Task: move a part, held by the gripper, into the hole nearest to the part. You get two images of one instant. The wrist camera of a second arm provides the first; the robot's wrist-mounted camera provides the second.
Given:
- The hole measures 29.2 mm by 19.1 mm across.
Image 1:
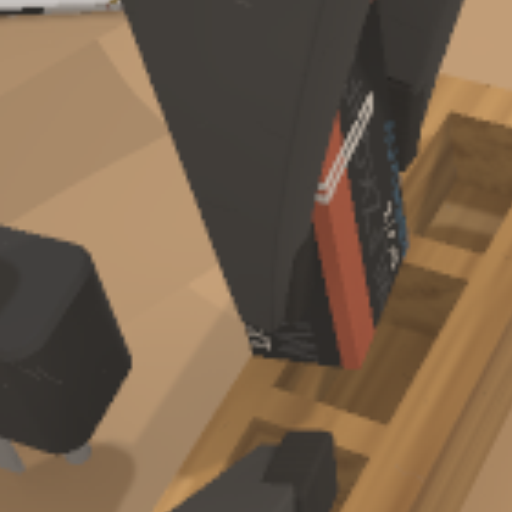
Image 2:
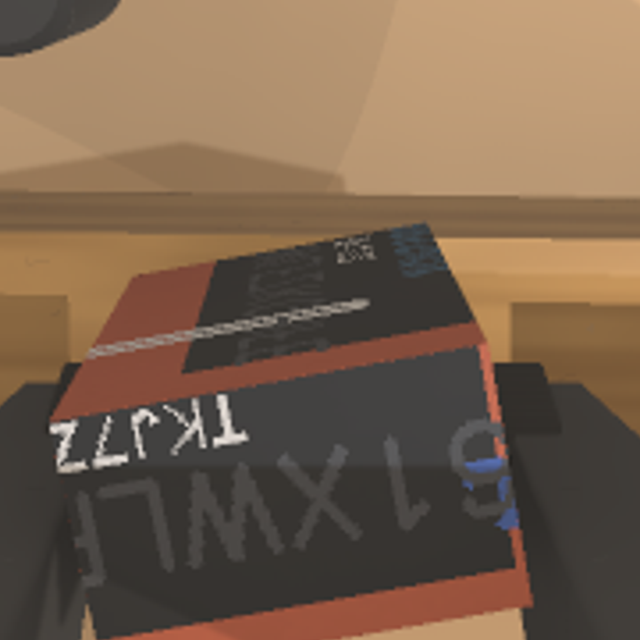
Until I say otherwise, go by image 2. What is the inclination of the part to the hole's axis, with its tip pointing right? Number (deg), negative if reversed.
-3
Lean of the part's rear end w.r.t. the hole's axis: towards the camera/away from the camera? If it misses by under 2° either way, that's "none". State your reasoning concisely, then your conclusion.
If it were straight, the part would be seen about 15° from end-on
It's seen about 12° from end-on
Its rear end leans 15 - 12 = 3° towards the camera, so its tip points away from the camera
Answer: Towards
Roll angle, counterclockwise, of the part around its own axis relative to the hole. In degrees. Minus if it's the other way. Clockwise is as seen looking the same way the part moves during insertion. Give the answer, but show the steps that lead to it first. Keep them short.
Across its tip, its midline runs from (151, 365) to (442, 312)
Matched to the hole, that would run from (148, 338) to (444, 338)
So it's rolled about 10° counterclockwise
Answer: 10
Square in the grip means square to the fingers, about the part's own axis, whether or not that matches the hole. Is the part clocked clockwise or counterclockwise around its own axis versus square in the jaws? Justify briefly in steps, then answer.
Across its tip, its midline runs from (151, 365) to (442, 312)
Square in the fingers, that would run from (148, 338) to (444, 338)
So it's rolled about 10° counterclockwise
Answer: Counterclockwise
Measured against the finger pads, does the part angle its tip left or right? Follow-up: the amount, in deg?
0°
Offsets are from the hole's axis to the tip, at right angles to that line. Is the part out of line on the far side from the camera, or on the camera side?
On the camera side, 6.8 mm.
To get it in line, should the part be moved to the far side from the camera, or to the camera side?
To the far side from the camera, 6.8 mm.
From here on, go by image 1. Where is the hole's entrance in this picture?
(372, 332)
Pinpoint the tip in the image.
(333, 298)
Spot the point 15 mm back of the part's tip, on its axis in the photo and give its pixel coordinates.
(318, 224)
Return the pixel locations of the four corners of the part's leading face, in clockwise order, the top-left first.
(309, 234), (409, 245), (360, 370), (253, 356)
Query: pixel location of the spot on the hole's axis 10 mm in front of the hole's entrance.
(364, 289)
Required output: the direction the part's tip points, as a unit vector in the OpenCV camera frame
[0.01, 0.67, 0.74]
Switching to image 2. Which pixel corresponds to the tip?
(296, 338)
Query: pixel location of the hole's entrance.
(287, 398)
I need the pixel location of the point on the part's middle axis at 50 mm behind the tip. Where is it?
(293, 501)
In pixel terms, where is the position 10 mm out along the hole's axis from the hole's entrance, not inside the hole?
(278, 431)
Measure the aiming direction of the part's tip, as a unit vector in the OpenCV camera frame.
[0.00, -0.17, 0.99]
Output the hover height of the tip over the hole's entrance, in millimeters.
3.8 mm
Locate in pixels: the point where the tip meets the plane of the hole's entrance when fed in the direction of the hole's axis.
(299, 328)
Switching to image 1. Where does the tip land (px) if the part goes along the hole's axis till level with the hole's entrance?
(336, 314)
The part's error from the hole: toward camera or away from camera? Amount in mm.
Away from camera, 4.8 mm.
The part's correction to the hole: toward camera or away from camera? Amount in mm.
Toward camera, 4.8 mm.
